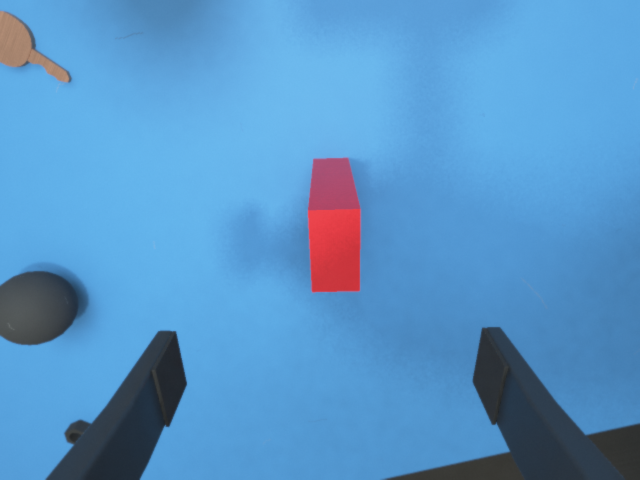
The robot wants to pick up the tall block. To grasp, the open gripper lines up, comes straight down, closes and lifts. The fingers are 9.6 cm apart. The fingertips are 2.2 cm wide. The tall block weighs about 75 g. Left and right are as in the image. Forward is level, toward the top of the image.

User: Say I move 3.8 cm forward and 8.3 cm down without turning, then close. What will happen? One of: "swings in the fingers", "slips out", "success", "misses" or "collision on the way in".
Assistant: success
